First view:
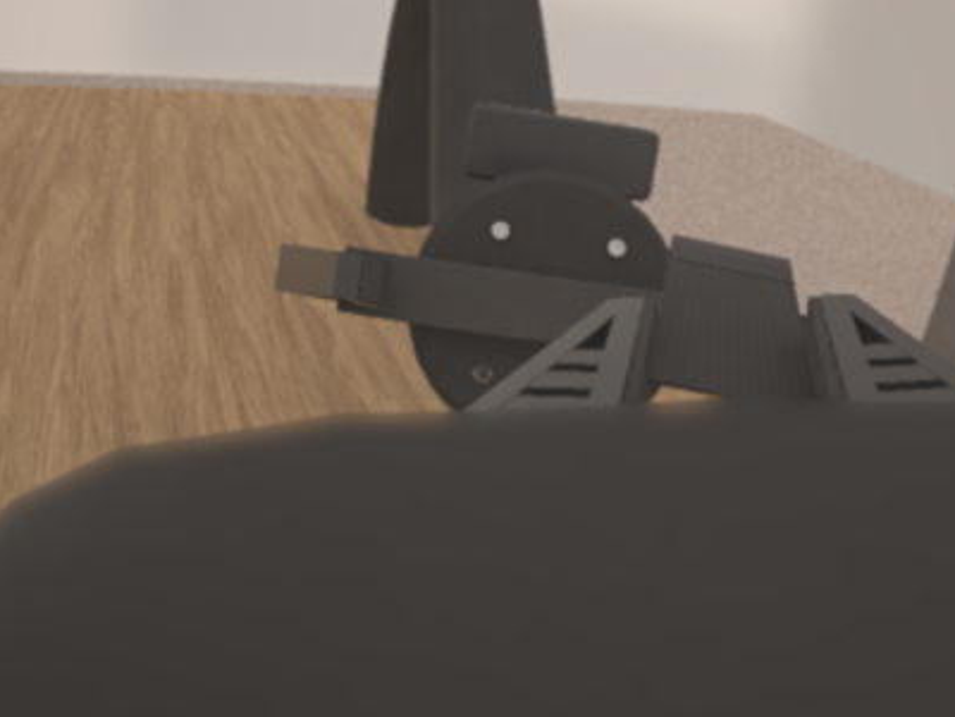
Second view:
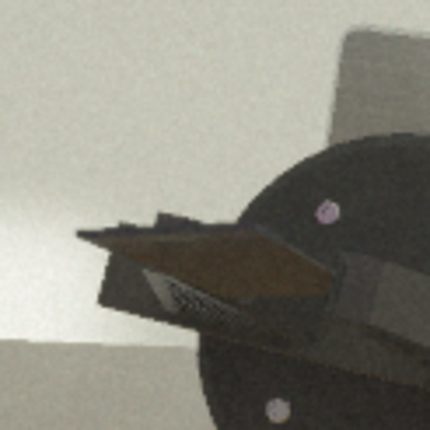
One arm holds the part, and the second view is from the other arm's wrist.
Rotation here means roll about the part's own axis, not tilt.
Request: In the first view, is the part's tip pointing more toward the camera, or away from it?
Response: Away
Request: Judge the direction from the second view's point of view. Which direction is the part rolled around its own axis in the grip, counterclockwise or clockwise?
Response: Counterclockwise
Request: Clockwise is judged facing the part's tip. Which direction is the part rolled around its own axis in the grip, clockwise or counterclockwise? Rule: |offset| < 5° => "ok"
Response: Counterclockwise
